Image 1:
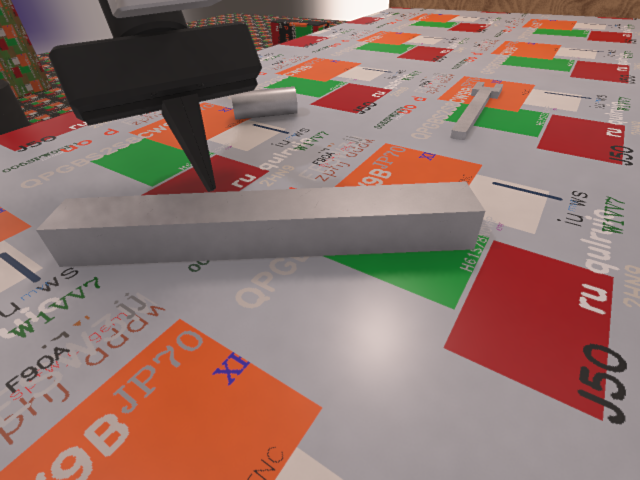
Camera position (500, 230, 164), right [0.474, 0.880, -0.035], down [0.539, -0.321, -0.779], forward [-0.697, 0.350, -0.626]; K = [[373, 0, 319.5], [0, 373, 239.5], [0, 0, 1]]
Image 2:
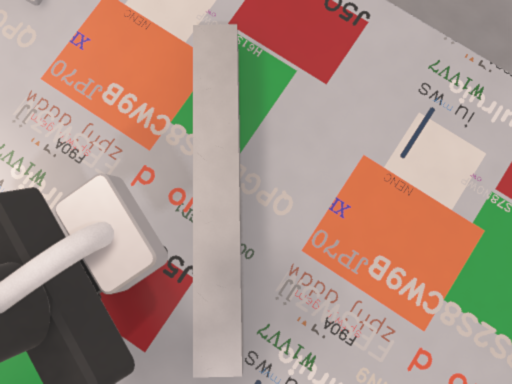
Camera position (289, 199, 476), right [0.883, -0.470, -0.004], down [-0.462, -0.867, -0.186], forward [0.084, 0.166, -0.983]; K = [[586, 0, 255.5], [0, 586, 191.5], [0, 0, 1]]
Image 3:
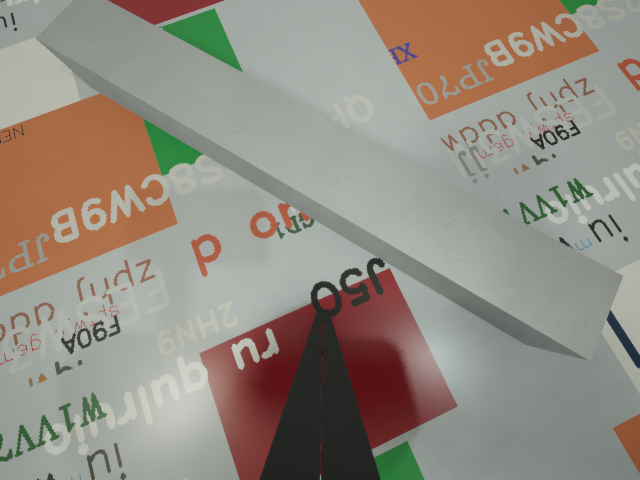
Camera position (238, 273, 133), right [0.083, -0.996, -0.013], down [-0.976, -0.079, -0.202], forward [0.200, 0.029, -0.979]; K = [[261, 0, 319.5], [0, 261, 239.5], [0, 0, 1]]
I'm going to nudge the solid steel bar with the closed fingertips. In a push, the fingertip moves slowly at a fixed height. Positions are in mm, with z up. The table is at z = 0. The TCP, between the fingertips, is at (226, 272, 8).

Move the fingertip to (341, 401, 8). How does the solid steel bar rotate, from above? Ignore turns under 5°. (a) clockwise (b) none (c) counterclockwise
b
